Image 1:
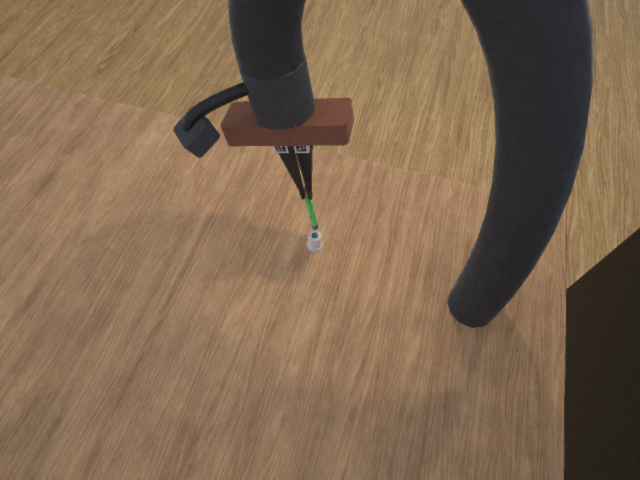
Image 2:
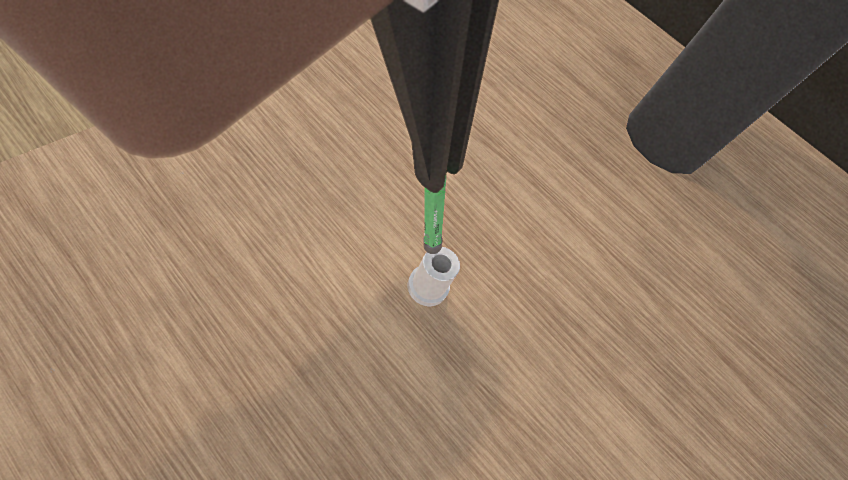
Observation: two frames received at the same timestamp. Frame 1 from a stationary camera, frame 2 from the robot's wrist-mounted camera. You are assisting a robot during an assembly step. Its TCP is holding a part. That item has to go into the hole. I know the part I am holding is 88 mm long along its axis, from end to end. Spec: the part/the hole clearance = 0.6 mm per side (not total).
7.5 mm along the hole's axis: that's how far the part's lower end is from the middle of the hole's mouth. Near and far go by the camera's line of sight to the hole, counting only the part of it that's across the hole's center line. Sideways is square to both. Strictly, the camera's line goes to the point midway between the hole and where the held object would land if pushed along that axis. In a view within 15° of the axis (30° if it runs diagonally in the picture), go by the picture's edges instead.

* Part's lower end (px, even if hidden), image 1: (315, 228)
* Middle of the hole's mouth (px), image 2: (441, 263)
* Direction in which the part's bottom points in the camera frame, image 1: [0.16, 0.63, 0.76]
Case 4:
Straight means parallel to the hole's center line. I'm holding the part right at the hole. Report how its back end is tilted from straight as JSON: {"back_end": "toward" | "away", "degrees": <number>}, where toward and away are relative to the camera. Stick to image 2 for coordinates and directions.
{"back_end": "toward", "degrees": 10}
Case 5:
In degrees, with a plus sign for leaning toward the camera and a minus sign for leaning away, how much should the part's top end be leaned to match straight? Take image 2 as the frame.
-10°
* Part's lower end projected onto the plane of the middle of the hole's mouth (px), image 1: (315, 230)
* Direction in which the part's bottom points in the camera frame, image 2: [0.00, 0.42, 0.91]
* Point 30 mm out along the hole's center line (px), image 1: (315, 224)
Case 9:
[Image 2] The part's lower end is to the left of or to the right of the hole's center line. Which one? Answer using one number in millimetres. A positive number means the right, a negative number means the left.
-8
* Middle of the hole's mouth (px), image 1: (314, 235)
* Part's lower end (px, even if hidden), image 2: (432, 246)
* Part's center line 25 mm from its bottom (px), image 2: (433, 223)
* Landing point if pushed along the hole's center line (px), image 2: (429, 253)
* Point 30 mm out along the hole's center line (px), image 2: (458, 234)
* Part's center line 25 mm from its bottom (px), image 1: (312, 216)
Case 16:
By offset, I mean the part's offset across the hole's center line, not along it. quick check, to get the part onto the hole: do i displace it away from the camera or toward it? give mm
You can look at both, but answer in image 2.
toward the camera, 1 mm
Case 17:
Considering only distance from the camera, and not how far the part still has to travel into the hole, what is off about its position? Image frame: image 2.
It is too far from the camera
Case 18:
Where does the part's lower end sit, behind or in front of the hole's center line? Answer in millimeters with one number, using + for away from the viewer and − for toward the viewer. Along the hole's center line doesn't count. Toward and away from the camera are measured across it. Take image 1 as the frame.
+8
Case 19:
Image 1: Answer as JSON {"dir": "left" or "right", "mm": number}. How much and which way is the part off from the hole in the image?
{"dir": "right", "mm": 1}
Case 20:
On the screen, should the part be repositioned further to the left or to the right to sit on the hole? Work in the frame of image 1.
It should be repositioned further to the left.
